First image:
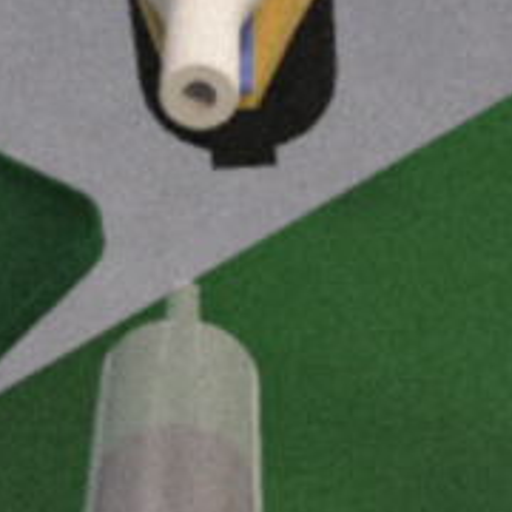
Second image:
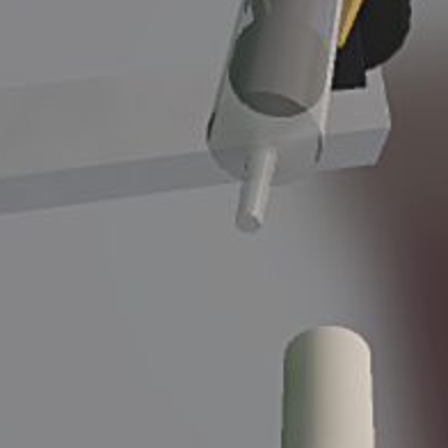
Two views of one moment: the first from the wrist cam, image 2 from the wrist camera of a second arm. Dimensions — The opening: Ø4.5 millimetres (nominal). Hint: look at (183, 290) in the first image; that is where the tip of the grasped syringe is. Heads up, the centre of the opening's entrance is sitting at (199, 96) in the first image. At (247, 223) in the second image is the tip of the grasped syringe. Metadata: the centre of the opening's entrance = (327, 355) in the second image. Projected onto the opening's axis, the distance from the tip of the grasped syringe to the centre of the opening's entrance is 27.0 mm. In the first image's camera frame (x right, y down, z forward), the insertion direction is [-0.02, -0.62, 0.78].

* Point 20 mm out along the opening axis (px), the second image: (326, 244)
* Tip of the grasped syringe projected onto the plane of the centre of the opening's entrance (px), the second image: (237, 369)
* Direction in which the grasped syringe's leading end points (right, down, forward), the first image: [-0.03, -0.56, 0.83]
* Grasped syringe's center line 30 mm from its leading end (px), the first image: (176, 447)
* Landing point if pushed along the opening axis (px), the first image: (189, 167)
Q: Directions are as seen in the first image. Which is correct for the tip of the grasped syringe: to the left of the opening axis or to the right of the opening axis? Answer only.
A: Left
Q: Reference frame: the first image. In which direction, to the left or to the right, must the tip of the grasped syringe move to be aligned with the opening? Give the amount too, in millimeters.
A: Right, 0.7 mm
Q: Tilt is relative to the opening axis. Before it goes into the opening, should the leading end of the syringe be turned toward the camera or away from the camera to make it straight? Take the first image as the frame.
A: toward
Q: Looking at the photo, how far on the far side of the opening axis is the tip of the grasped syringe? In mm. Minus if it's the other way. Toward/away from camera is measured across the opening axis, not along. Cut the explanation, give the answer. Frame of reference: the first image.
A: 10.7
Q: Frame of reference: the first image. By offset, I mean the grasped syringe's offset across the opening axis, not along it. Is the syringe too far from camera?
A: Yes
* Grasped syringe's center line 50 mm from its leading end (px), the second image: (286, 31)
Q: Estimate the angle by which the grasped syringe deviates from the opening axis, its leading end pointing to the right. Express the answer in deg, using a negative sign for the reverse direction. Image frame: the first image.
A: 0
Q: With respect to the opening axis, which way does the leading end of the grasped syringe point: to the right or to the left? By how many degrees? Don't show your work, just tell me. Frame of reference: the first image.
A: 0°
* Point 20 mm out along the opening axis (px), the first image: (195, 182)
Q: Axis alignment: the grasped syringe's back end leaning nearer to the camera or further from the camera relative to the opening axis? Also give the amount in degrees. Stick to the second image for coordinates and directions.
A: Nearer, 1°
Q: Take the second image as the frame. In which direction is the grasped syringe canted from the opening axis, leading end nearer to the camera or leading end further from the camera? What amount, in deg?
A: Further, 1°
